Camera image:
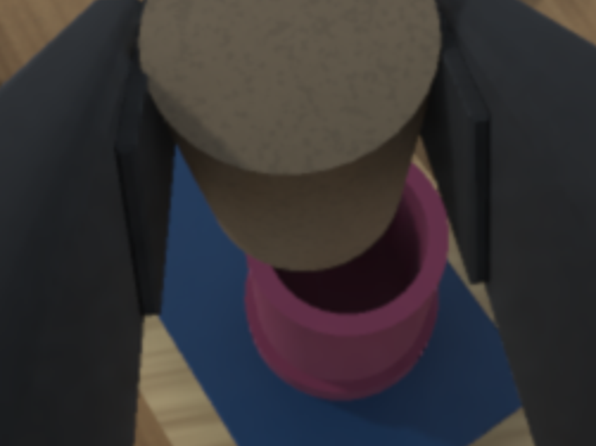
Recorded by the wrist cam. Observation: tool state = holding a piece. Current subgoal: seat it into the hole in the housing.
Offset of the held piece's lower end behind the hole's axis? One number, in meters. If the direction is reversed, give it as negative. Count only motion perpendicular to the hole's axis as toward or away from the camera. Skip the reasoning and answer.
-0.006
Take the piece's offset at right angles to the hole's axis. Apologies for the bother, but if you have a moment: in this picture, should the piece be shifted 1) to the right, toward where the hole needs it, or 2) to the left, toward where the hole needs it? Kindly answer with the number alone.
1
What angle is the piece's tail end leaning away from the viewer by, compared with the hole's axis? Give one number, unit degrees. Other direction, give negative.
0
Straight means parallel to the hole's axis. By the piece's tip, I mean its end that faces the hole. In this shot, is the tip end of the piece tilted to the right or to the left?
It's tilted to the right.
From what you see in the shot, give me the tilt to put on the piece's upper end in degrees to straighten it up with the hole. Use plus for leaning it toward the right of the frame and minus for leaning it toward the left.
2°
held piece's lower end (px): (305, 175)
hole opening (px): (347, 233)
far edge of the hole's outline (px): (348, 157)
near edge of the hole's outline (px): (345, 314)
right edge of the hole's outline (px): (428, 235)
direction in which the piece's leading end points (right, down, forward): [0.00, 0.41, 0.91]
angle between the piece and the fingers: 49°
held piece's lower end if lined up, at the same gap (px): (355, 126)
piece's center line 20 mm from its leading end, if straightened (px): (303, 105)
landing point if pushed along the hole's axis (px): (307, 272)
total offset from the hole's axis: 0.008 m
